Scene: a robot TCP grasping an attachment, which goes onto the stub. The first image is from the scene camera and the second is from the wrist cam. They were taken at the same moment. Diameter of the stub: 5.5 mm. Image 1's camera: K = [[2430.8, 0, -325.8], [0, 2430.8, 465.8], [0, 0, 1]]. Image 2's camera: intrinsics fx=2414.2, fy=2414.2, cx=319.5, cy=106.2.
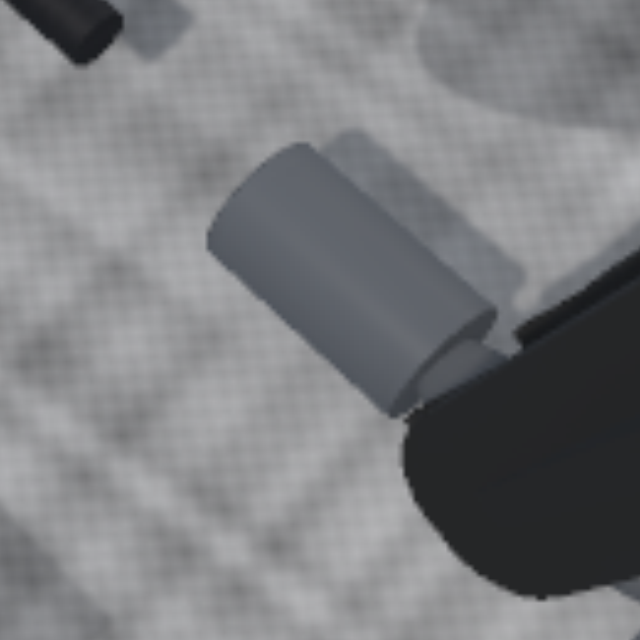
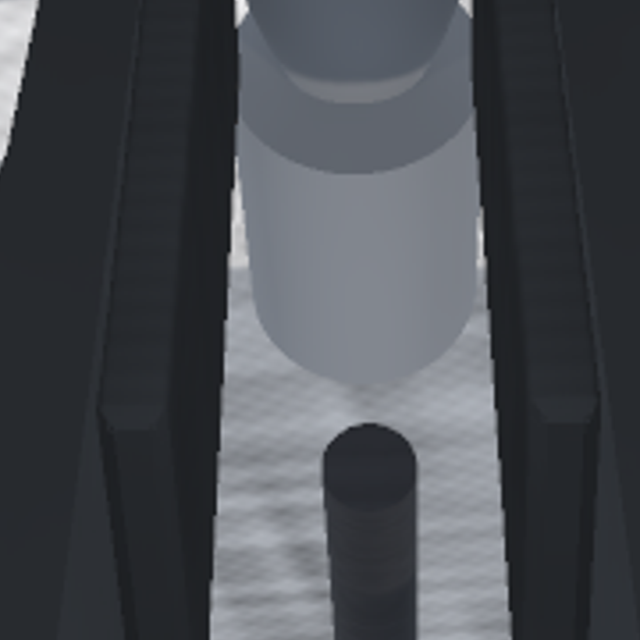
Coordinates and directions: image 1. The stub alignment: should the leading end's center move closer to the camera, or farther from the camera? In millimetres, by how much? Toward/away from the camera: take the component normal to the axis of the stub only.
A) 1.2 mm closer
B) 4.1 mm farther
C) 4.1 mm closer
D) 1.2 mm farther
A
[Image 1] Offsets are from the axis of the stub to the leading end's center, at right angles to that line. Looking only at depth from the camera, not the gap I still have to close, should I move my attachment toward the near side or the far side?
Toward the near side.
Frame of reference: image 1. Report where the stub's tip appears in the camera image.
(99, 40)
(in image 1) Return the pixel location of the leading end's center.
(256, 196)
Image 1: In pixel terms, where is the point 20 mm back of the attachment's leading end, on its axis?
(443, 364)
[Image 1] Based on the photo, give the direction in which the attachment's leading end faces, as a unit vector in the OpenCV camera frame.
[-0.63, -0.68, 0.37]
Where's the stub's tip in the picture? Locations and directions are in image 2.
(369, 467)
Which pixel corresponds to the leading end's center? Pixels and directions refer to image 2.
(364, 286)
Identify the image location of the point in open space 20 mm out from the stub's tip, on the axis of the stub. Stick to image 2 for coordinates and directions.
(362, 297)
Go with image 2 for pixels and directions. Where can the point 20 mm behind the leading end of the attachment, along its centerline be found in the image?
(355, 65)
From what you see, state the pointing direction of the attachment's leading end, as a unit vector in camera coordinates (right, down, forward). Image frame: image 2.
[0.03, 0.55, 0.83]
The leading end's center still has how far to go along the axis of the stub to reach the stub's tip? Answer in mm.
18.5 mm
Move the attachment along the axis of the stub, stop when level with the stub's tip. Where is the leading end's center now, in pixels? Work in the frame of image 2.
(370, 443)
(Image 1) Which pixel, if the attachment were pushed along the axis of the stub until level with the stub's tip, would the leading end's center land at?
(95, 52)
